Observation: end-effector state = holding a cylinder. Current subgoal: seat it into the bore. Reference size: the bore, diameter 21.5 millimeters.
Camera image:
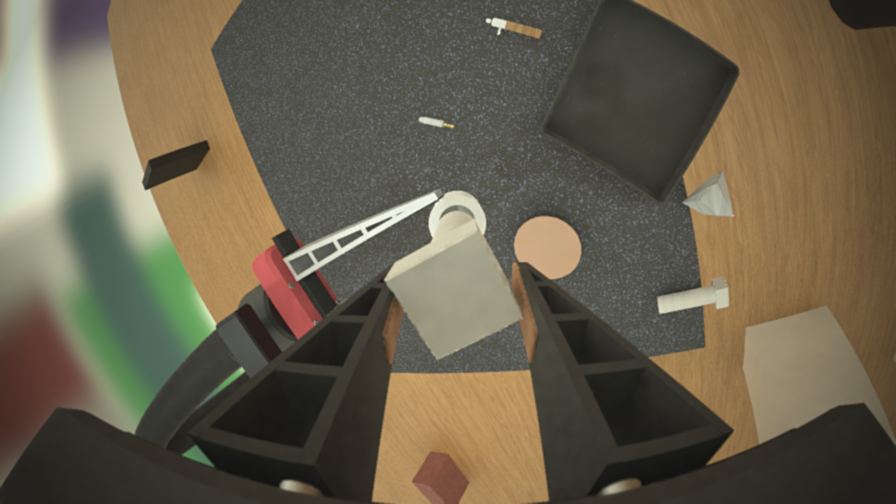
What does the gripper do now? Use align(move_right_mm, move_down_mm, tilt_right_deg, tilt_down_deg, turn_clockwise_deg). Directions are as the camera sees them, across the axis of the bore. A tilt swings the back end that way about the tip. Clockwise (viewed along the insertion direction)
align(0.0, 0.0, 0, 0, 0)
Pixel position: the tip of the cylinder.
[457, 231]
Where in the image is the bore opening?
[457, 223]
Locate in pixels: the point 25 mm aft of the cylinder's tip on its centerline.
[457, 242]
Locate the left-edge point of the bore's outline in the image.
[438, 223]
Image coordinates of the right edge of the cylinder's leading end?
[478, 231]
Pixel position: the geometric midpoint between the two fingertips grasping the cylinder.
[459, 275]
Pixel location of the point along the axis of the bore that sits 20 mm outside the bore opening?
[457, 230]
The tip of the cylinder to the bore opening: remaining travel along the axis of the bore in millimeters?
Hard to tell from nearly end-on: about 18 to 38 mm. A look from the side would help.
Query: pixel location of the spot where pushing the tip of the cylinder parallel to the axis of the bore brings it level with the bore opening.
[457, 223]
